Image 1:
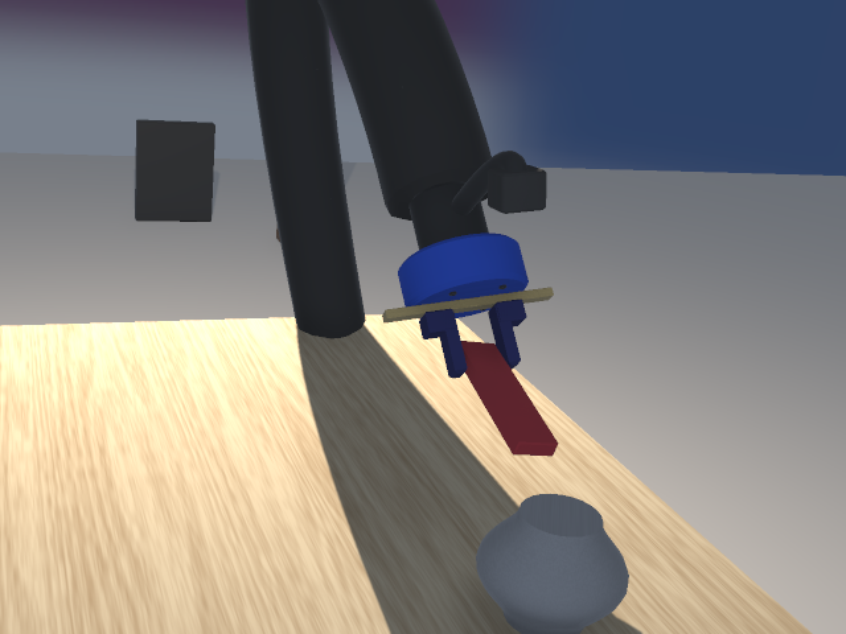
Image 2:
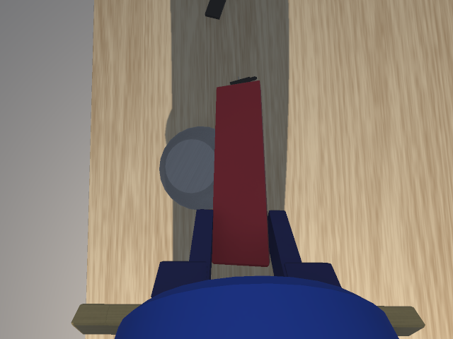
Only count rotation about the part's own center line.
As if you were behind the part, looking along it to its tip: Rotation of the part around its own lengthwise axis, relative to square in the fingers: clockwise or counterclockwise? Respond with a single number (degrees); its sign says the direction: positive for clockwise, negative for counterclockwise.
-15.4
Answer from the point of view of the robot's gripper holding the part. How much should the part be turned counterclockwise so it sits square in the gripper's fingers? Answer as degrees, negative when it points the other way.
-15.4
